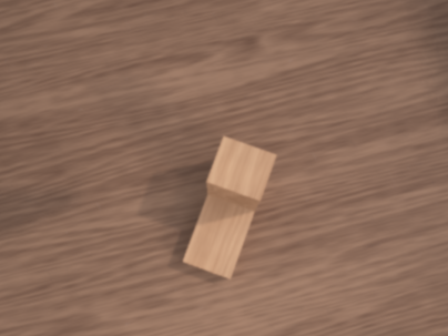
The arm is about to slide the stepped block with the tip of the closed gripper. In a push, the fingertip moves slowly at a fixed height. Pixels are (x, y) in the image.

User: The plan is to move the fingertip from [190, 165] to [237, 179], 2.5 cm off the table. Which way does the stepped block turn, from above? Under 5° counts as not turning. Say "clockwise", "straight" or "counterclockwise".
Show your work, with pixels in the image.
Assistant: In the image, it goes mostly right.
The center of mass is at [233, 194].
The push's line passes above the center of mass.
Pushing right, above the center of mass, turns it clockwise.
Answer: clockwise
